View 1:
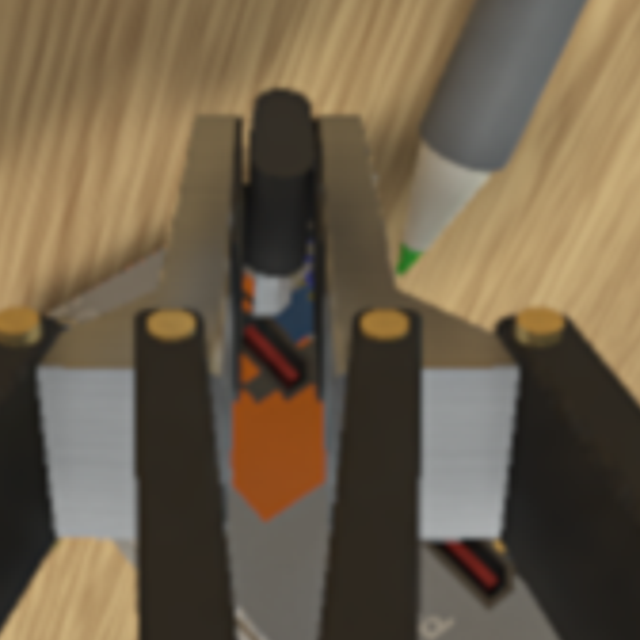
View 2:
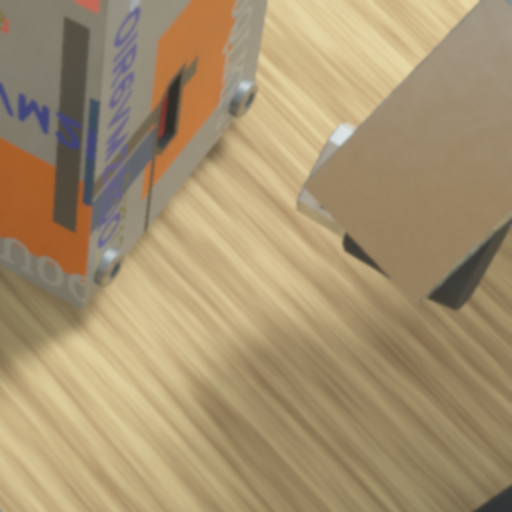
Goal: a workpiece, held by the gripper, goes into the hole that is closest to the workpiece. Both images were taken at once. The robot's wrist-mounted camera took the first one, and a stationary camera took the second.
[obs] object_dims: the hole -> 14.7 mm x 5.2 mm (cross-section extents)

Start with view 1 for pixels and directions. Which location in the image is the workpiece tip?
(271, 274)

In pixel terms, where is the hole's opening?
(271, 349)

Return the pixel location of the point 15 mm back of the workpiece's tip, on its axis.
(277, 200)

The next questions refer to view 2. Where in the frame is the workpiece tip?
(317, 166)

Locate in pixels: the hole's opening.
(168, 114)

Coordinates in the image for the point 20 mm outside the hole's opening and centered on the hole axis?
(287, 176)

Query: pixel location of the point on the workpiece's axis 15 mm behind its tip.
(407, 219)

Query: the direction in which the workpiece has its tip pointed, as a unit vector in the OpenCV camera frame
[-0.77, -0.54, 0.34]

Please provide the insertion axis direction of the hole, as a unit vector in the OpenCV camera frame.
[-0.81, -0.49, 0.32]

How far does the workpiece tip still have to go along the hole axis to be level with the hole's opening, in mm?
23 mm

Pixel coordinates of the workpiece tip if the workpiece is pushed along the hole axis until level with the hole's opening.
(176, 94)

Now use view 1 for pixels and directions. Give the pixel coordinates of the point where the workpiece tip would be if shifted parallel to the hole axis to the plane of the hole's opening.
(272, 368)

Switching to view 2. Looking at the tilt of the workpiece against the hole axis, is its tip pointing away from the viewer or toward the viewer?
away

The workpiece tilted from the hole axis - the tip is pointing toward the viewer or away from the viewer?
away

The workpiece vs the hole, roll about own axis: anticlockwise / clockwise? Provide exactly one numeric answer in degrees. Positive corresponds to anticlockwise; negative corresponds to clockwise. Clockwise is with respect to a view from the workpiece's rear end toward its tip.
-38

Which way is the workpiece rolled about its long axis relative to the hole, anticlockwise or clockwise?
clockwise

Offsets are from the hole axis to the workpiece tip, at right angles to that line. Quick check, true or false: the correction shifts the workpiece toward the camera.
False

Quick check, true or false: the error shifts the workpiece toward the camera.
True

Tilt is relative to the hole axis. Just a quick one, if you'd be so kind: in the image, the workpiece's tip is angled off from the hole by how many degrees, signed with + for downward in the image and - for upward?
-3°

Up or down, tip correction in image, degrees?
Down 3°

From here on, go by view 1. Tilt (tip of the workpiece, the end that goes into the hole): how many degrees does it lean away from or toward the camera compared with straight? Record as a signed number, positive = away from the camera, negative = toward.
-3°
